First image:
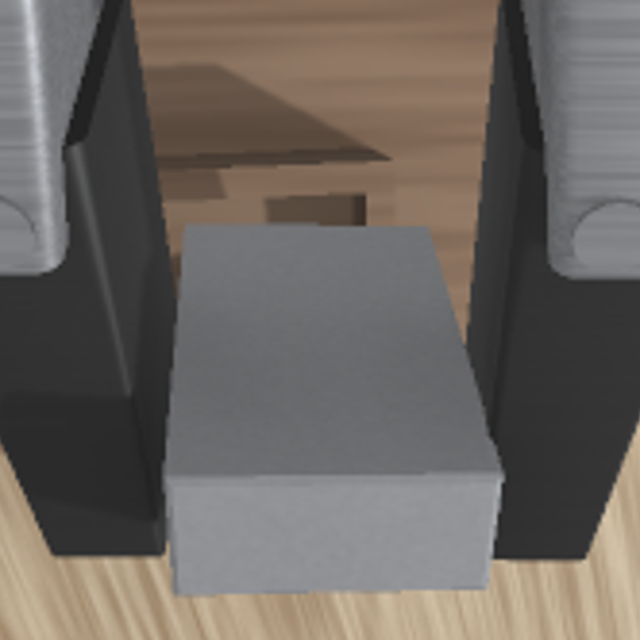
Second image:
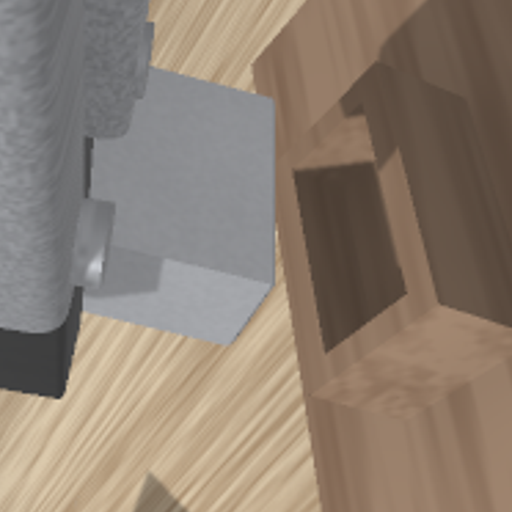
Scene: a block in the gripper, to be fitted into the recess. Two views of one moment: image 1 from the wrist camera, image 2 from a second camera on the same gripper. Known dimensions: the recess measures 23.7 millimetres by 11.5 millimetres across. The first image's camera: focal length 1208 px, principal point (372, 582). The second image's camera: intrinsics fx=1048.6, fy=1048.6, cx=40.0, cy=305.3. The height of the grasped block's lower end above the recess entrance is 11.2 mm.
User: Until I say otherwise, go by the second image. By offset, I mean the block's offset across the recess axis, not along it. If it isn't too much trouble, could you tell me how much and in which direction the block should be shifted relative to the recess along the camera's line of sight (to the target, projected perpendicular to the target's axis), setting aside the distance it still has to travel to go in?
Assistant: 2.8 mm away from the camera
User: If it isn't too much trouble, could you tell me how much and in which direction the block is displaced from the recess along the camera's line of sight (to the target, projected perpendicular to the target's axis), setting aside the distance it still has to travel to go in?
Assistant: 2.8 mm toward the camera
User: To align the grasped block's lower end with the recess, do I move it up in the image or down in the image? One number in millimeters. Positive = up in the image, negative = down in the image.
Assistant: 2.3
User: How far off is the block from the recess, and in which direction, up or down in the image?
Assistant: 2.3 mm down
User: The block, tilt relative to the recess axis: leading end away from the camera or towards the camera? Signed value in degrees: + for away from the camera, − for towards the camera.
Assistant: -14
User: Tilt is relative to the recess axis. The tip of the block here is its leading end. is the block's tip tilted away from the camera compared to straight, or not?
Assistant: no
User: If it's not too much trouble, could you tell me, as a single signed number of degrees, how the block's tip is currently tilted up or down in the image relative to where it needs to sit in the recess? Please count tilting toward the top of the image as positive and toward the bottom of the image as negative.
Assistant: +4°
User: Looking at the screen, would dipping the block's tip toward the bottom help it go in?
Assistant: Yes
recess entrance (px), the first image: (253, 256)
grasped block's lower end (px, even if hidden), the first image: (306, 273)
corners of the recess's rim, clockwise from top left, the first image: (130, 203), (366, 192), (368, 304), (141, 319)
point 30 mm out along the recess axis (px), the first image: (302, 328)
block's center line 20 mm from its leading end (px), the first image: (317, 379)
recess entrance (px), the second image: (343, 225)
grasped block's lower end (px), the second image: (256, 220)
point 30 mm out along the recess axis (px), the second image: (73, 132)
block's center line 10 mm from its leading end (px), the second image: (153, 194)
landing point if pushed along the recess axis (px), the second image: (351, 252)
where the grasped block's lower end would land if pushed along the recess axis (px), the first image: (288, 251)
